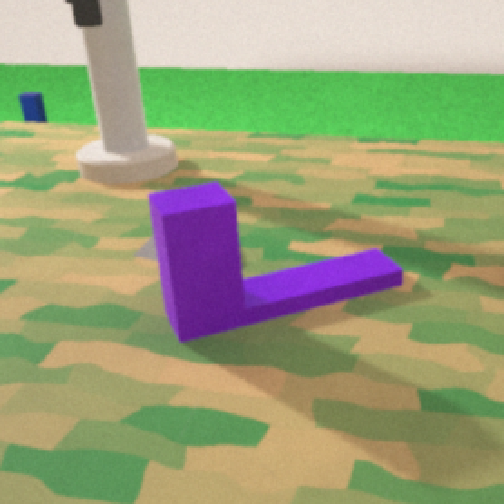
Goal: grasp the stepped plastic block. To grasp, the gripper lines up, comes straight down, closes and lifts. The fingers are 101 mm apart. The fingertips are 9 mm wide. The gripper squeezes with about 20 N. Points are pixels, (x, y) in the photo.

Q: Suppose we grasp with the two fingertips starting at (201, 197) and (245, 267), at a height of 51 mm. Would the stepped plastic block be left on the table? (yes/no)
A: no
